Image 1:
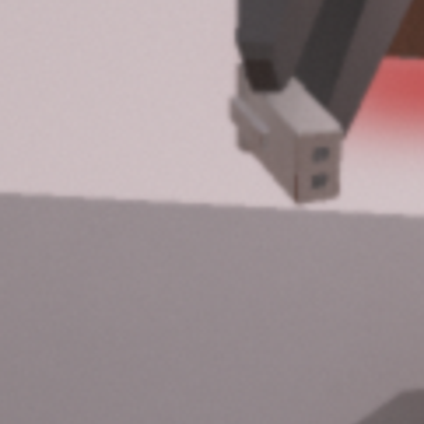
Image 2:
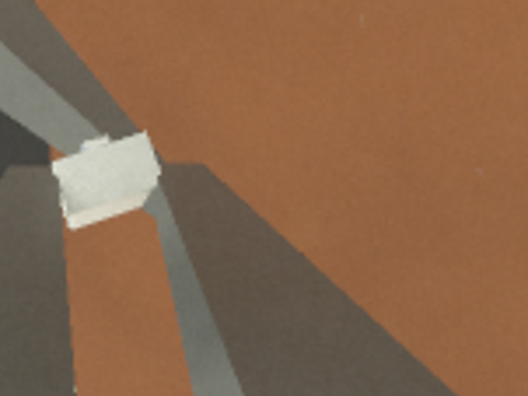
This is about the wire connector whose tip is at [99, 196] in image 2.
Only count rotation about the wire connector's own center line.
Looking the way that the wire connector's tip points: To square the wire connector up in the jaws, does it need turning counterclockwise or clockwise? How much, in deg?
17° clockwise
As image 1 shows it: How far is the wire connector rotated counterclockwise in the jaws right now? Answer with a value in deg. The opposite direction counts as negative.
-17
